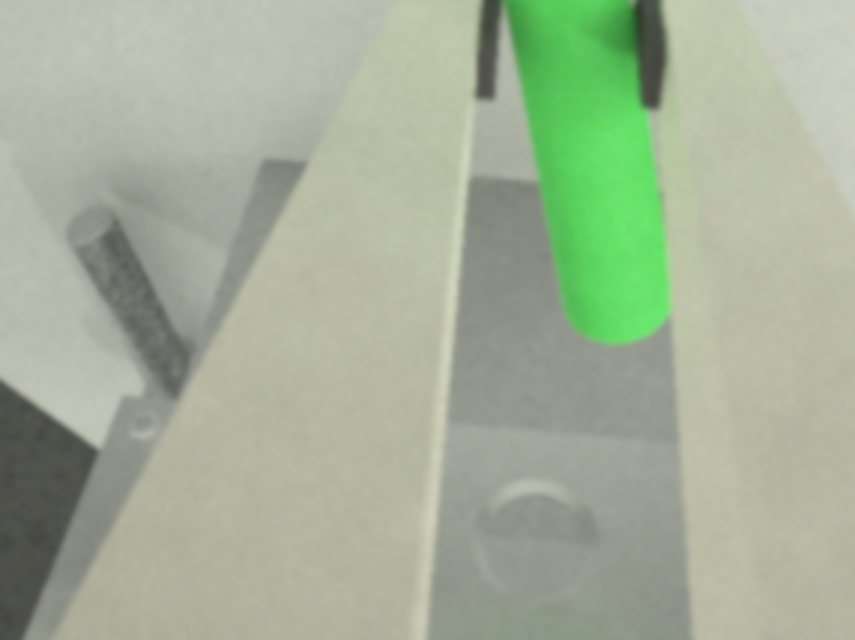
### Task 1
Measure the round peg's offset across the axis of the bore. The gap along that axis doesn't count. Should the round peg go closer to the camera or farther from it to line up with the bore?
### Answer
Closer
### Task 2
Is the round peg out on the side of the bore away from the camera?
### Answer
Yes
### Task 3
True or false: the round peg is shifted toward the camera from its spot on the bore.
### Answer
False
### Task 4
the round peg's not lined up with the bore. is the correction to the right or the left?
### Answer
to the left
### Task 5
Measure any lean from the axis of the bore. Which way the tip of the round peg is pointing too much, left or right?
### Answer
It points too much to the right.
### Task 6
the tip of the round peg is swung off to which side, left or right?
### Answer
right
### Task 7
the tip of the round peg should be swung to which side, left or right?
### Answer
left
